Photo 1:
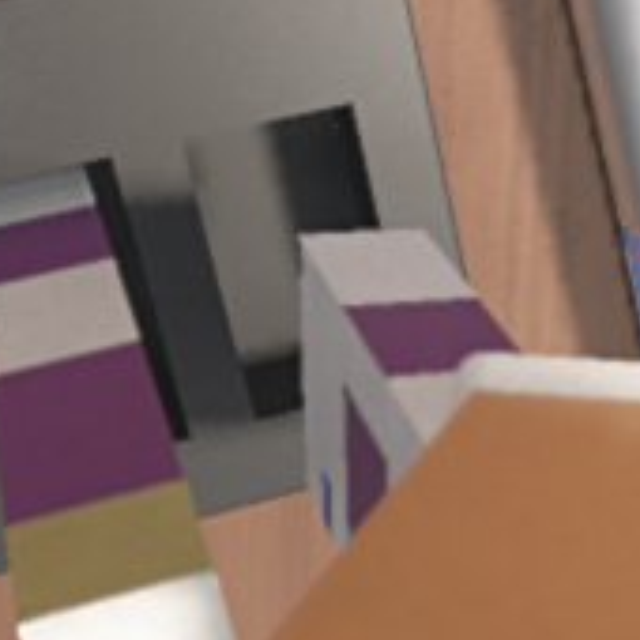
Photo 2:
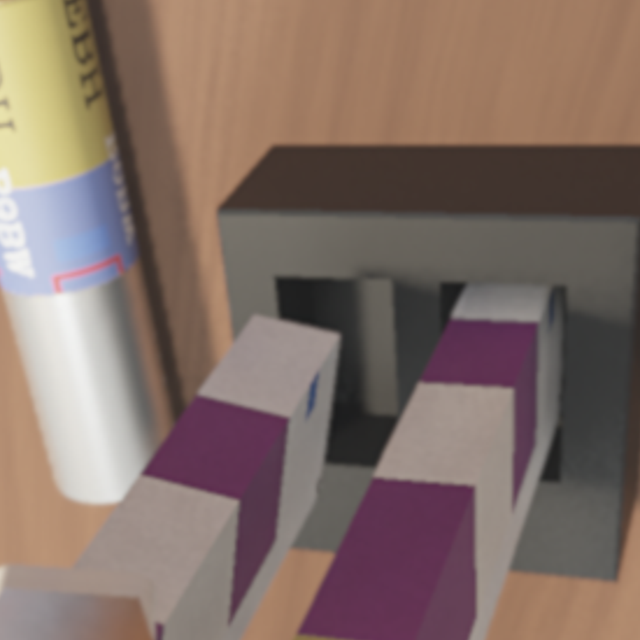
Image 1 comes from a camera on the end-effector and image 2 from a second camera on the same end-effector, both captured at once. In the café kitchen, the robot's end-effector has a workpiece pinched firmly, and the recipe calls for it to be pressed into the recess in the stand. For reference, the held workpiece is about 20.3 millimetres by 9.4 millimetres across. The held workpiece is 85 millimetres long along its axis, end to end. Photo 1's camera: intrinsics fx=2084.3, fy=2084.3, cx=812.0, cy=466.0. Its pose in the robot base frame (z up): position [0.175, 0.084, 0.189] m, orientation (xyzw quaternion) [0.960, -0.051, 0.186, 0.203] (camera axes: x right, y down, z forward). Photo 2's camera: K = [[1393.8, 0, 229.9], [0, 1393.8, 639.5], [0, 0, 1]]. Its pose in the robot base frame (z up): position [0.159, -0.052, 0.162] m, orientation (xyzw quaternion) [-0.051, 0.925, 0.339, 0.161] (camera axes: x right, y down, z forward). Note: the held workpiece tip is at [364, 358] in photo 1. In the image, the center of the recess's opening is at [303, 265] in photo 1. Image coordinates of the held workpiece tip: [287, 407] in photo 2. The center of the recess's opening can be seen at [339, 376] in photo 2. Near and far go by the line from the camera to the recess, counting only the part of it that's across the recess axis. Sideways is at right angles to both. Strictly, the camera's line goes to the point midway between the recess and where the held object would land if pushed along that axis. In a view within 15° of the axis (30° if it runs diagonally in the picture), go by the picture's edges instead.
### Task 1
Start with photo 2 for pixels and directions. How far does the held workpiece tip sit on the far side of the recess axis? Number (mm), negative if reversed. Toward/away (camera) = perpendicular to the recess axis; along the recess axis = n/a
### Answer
-2.4
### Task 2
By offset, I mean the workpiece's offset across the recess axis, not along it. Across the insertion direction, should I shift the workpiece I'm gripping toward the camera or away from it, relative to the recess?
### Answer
I should shift it away from the camera.
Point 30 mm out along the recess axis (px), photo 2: [257, 515]
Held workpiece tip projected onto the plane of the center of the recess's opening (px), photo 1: [330, 302]
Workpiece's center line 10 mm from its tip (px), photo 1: [390, 403]
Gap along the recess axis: 14.4 mm
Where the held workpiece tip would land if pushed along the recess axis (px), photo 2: [325, 347]
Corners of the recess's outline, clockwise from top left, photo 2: [273, 275], [391, 279], [400, 470], [292, 461]
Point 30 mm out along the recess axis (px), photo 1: [376, 388]
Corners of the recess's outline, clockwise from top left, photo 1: [181, 140], [352, 102], [415, 379], [256, 421]
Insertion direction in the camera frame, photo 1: [-0.38, -0.37, 0.85]
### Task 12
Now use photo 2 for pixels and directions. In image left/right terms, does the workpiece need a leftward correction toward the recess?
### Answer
No
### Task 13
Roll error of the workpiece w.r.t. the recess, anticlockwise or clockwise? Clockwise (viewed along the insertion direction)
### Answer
Clockwise
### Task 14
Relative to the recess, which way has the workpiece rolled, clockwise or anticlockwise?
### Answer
Clockwise
